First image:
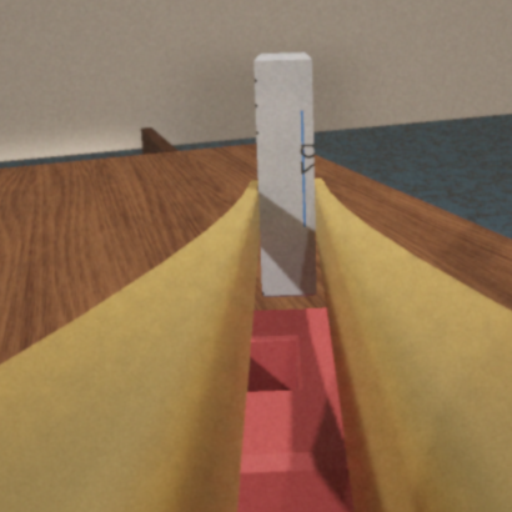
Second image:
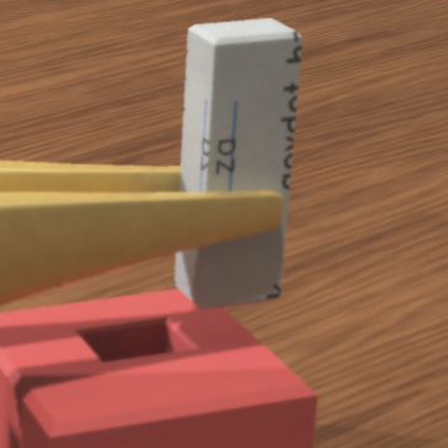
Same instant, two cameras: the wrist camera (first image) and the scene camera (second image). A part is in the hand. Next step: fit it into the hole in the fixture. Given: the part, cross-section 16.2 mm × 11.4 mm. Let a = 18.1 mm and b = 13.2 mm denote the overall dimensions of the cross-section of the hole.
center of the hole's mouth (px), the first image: [263, 361]
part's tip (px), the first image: [289, 282]
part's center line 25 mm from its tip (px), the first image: [286, 172]
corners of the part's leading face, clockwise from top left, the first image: [268, 269], [309, 268], [312, 296], [266, 297]
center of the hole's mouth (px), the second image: [136, 339]
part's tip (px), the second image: [226, 294]
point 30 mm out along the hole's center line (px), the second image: [142, 191]
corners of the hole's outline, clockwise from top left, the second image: [79, 331], [166, 319], [194, 347], [104, 360]
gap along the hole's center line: 0.0096 m
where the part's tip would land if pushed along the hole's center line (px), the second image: [223, 340]
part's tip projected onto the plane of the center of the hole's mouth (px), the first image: [290, 322]
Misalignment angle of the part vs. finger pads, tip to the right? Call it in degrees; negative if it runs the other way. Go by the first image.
0
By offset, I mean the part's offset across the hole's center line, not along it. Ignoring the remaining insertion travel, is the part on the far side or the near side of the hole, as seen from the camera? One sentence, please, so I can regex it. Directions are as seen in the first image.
It is on the far side.
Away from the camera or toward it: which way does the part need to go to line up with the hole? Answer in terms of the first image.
toward
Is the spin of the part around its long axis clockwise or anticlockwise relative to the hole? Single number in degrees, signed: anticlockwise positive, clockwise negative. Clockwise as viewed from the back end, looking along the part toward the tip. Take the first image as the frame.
-1
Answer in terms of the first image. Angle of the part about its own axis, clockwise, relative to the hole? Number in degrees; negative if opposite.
1
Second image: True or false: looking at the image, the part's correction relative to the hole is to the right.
False
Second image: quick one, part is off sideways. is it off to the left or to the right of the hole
to the right
